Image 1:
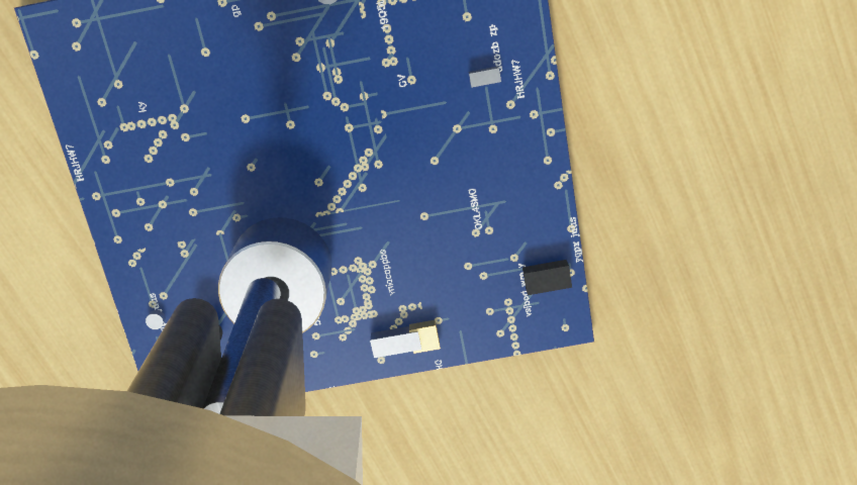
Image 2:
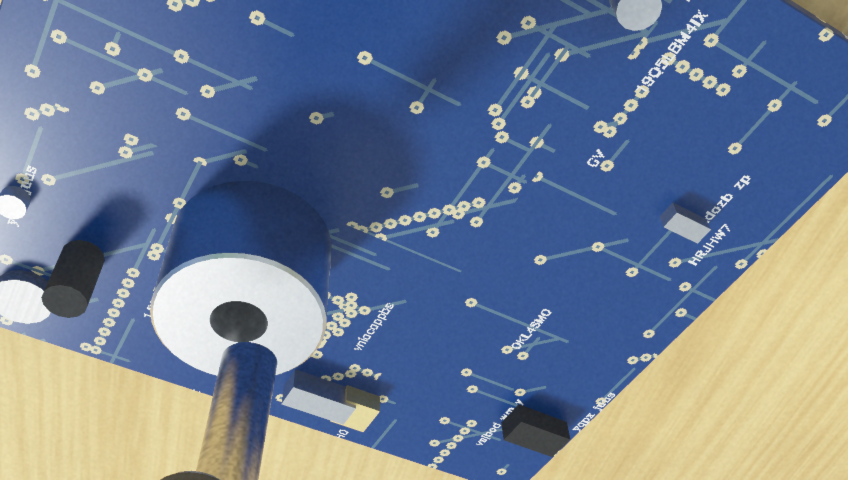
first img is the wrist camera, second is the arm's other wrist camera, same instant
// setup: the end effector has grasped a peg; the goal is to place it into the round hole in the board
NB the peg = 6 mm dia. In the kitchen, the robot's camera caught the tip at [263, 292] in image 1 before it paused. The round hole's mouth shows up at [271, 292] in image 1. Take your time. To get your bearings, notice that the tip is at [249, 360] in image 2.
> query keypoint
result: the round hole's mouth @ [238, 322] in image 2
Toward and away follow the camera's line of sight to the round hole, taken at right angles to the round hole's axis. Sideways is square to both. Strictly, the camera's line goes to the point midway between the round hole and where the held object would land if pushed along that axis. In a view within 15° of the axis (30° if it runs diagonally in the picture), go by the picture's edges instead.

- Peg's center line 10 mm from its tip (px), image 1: [254, 319]
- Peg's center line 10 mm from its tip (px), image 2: [234, 437]
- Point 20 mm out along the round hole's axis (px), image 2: [213, 462]
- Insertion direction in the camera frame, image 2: [-0.04, -0.63, 0.78]
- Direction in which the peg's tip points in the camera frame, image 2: [0.00, -0.66, 0.75]
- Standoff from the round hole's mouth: 9.0 mm
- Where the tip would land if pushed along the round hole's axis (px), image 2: [258, 303]
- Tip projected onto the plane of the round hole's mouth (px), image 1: [271, 273]
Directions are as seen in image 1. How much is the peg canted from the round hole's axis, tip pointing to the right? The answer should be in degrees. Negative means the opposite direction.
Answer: -1
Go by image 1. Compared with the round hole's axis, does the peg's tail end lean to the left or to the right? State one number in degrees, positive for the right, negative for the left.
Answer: 1
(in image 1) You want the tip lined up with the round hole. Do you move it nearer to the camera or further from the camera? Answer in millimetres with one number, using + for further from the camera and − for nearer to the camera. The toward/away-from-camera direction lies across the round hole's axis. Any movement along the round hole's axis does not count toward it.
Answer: 3.7
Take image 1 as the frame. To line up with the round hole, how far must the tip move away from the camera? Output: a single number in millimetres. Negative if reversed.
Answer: 3.7
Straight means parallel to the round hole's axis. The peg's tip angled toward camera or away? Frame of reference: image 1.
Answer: toward
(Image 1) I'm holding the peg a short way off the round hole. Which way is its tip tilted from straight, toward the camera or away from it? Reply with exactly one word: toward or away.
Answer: toward
